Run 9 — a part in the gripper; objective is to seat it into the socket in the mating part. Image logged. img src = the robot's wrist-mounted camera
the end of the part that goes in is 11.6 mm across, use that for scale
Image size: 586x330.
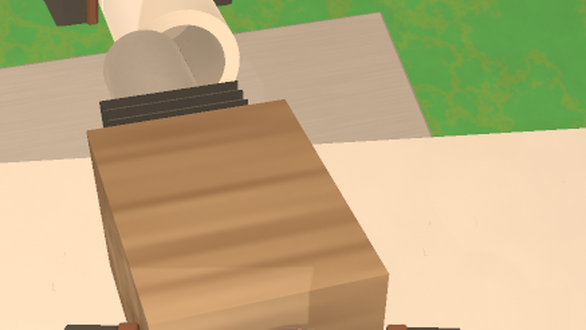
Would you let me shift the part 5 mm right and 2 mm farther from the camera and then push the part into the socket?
Yes. It's already straight, so go ahead.
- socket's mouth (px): x=184, y=64
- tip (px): x=143, y=66
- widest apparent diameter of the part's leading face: 77 px
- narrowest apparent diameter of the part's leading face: 71 px
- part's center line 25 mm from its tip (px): x=185, y=164
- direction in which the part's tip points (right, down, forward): [-0.33, -0.69, 0.64]
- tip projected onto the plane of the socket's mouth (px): x=143, y=66
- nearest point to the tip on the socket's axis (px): x=185, y=65
